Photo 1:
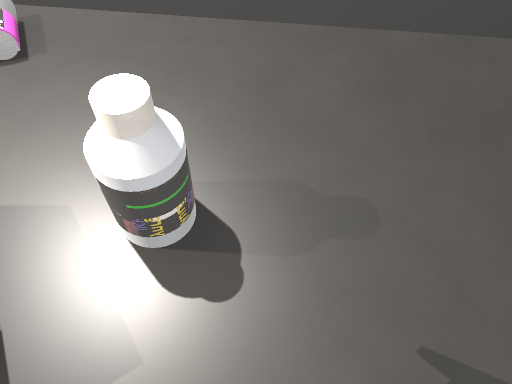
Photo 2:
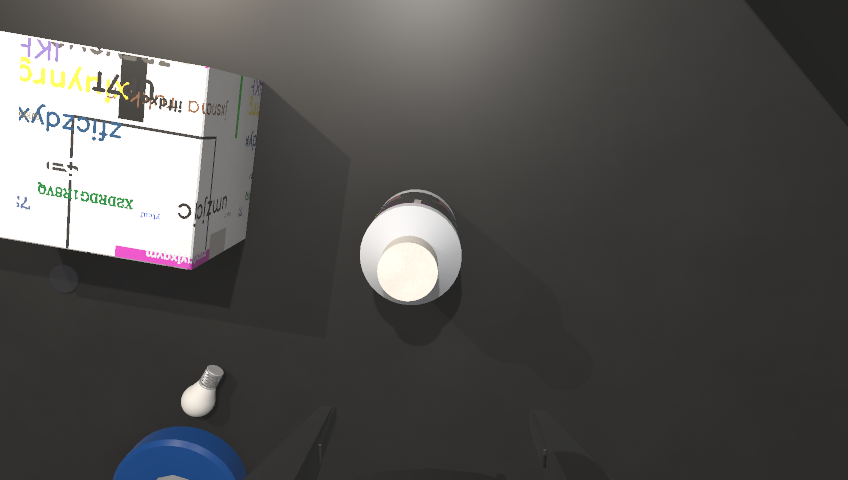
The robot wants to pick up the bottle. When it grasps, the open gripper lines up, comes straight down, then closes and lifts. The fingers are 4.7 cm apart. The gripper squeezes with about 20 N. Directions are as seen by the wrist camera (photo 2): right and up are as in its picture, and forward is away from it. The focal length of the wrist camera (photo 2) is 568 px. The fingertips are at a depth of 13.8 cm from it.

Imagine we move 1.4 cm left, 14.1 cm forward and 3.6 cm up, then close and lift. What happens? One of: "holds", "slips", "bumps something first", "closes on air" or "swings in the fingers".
holds

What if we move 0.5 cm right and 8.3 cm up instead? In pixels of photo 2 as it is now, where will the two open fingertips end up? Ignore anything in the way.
(358, 72) and (551, 74)

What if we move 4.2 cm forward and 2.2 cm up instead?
(356, 304) and (504, 306)
